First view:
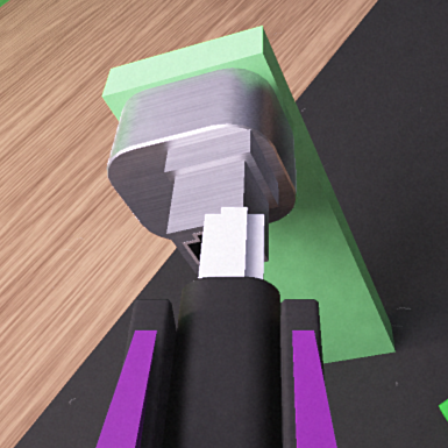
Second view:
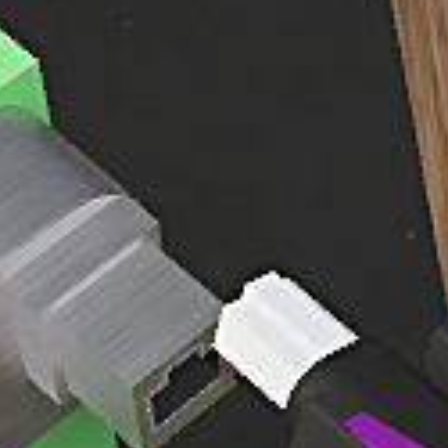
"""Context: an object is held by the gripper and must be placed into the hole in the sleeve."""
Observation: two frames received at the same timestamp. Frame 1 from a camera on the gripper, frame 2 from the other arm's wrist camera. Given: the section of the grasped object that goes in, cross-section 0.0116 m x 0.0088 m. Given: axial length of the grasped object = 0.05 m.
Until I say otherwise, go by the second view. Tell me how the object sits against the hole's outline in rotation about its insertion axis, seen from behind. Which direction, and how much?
Clockwise, 19 degrees

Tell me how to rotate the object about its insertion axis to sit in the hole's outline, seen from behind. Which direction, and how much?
Counterclockwise, 19 degrees

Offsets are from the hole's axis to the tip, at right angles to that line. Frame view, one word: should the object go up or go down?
down

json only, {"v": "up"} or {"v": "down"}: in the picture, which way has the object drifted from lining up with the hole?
{"v": "up"}

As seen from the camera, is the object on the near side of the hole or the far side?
near

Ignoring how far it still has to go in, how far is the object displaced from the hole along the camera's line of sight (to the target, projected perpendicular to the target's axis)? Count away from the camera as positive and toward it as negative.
-7.3 mm
